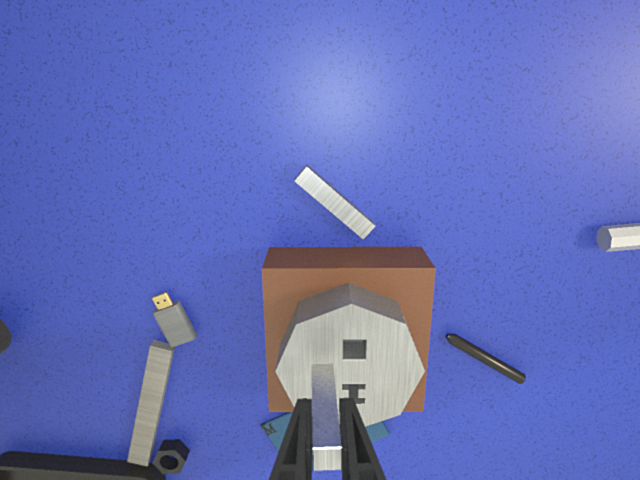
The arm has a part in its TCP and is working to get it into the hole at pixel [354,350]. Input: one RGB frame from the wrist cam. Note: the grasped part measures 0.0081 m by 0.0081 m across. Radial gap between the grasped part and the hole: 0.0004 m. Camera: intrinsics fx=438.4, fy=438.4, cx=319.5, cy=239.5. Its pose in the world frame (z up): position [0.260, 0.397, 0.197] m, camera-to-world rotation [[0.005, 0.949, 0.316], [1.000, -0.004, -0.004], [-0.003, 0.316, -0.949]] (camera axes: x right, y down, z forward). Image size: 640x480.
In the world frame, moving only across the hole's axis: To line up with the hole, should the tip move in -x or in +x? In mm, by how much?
3.7 mm -x
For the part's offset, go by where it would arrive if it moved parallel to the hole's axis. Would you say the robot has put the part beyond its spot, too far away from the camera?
Yes
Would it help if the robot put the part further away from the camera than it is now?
No
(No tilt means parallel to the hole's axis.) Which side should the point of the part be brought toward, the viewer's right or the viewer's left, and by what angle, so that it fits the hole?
The viewer's right, 2°
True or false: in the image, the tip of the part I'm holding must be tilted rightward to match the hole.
True
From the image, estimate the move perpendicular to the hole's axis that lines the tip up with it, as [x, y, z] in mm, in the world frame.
[-3.7, 12.6, 0.0]
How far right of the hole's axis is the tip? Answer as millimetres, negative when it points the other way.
-12.8
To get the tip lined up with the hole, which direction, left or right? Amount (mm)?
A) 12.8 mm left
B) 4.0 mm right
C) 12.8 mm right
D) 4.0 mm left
C
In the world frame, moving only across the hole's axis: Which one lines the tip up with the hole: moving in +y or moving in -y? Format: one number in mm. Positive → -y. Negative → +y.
-12.6
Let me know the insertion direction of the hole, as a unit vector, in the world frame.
[0.00, 0.00, -1.00]
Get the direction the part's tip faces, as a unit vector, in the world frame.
[0.00, -0.03, -1.00]
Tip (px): (322, 372)
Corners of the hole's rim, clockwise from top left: (343, 340), (366, 339), (365, 359), (342, 360)
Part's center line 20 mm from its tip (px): (324, 409)
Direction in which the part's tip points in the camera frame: [-0.03, -0.32, 0.95]
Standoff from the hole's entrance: 9.7 mm
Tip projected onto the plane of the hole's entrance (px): (322, 358)
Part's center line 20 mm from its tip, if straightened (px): (322, 409)
